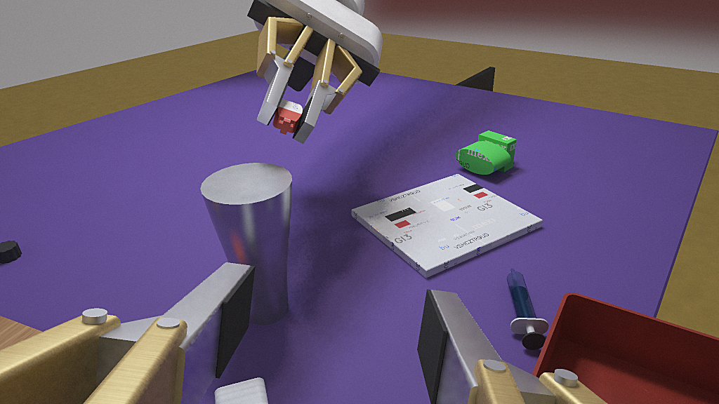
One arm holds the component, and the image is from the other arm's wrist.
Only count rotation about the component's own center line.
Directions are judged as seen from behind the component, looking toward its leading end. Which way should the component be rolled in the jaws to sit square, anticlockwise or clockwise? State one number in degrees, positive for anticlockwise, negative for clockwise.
10
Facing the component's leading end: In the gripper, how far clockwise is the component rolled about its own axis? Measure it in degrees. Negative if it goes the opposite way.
-10
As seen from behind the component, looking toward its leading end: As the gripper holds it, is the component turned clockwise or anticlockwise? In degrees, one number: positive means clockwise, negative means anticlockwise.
10
